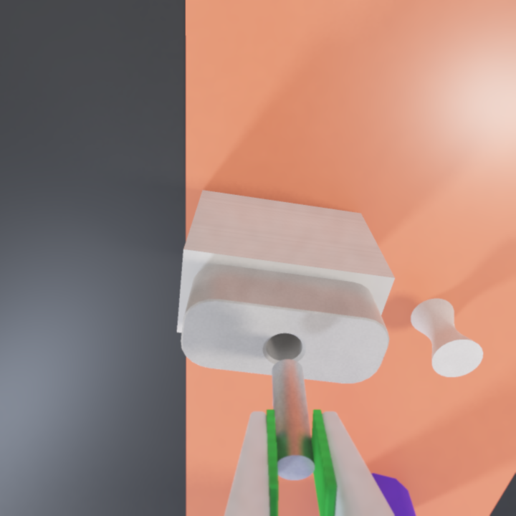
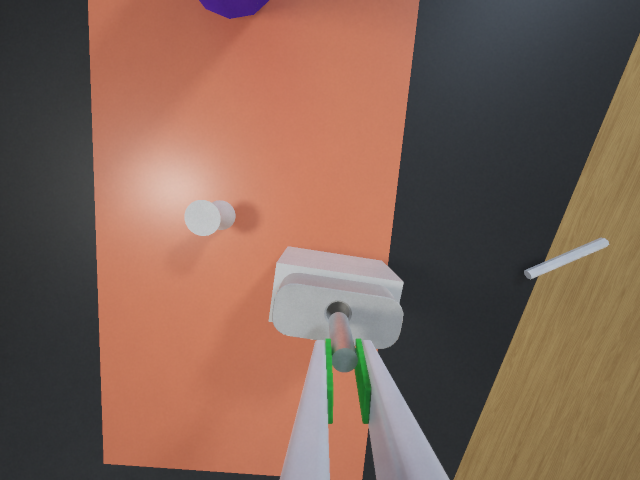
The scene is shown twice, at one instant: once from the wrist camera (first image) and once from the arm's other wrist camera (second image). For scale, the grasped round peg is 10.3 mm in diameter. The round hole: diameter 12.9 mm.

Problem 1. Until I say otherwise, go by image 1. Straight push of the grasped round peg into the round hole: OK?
Yes. It's lined up and straight, so push it straight in.
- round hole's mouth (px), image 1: (284, 349)
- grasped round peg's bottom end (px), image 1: (287, 371)
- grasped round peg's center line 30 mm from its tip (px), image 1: (293, 452)
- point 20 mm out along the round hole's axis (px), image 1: (287, 393)
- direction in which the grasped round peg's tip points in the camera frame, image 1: [0.00, -0.49, 0.87]
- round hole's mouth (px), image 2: (338, 313)
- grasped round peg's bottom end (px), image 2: (338, 321)
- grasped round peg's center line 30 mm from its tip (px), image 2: (343, 353)
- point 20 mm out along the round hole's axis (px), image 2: (340, 330)
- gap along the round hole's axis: 10 mm
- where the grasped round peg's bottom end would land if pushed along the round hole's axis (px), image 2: (337, 313)
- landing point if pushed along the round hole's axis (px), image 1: (285, 349)
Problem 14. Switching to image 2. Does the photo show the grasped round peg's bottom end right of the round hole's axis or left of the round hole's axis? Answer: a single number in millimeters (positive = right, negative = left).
0
